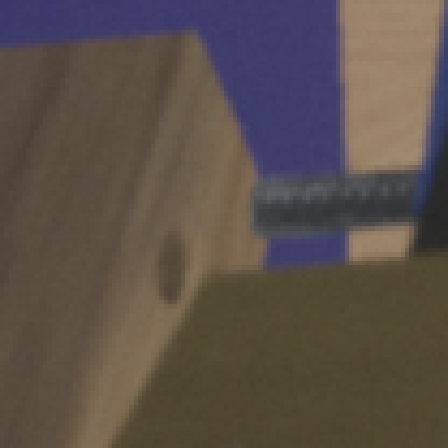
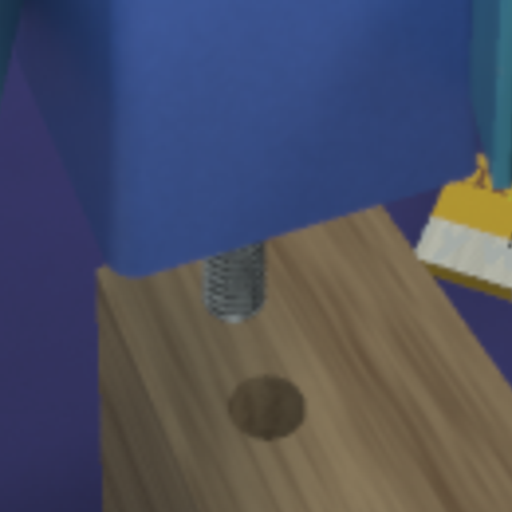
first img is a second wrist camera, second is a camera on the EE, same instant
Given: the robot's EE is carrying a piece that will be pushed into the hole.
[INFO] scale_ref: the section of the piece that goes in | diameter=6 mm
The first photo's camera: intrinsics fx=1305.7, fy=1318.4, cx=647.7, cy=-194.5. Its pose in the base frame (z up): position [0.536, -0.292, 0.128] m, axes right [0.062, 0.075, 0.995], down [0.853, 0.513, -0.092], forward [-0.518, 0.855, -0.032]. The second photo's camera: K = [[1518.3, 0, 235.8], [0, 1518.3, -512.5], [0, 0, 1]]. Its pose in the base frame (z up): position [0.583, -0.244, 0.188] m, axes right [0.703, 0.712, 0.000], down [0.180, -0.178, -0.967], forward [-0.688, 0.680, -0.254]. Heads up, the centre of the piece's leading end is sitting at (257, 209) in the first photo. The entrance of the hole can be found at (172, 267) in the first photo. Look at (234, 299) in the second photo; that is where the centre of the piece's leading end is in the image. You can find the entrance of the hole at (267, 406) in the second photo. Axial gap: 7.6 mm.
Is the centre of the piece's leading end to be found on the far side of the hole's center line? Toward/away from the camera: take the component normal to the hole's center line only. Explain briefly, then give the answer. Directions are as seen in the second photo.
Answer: The second photo: tip at (234, 299), hole at (267, 406)
The first photo: tip at (257, 209), hole at (172, 267)
Let g be the gap along the axis, d the offset away from the second photo's camera, and s the offset to the right in the second photo
s ≈ -3.0 mm
In the second photo it looks 8.4 mm out along the axis: 0.7 g + 0.72 d + 0.01 s = 8.4
In the first photo it looks 7.9 mm out along the axis: 0.92 g + 0.33 d + 0.2 s = 7.9
Solving: g = 7.7 mm, d = 4.2 mm
=> yes
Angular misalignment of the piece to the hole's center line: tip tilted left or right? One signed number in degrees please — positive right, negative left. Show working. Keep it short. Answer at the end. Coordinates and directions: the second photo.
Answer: Tip at (234, 299)
20 mm back along its center line: (234, 110)
If it were straight, that would be at (234, 110)
The difference has a component of 0.0 px right
At about 11.34 px/mm, that's 0.0 / 11.34 = 0.0 mm
Its tail end leans asin(0.0 / 20) = 0° that way
=> 0
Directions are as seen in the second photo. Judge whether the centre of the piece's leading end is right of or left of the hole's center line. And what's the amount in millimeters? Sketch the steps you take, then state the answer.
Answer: Tip at (234, 299), hole at (267, 406)
Gap along the axis ≈ 7.6 mm
Pushed straight in, it lands at (234, 367)
Its miss has a component of 33.0 px left
Scale that way ≈ 10.94 px/mm
Offset = 33.0 / 10.94 = 3.0 mm
=> 3.0 mm left
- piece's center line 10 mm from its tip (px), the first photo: (357, 200)
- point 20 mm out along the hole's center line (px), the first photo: (375, 250)
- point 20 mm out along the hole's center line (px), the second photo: (268, 219)
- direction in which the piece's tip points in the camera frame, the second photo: [0.00, 0.97, 0.25]
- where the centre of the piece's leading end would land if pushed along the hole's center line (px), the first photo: (182, 215)
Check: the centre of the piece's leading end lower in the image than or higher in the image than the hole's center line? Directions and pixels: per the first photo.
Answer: higher
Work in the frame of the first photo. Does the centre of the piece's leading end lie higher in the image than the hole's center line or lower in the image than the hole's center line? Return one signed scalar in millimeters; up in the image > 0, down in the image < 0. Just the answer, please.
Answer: 4.8
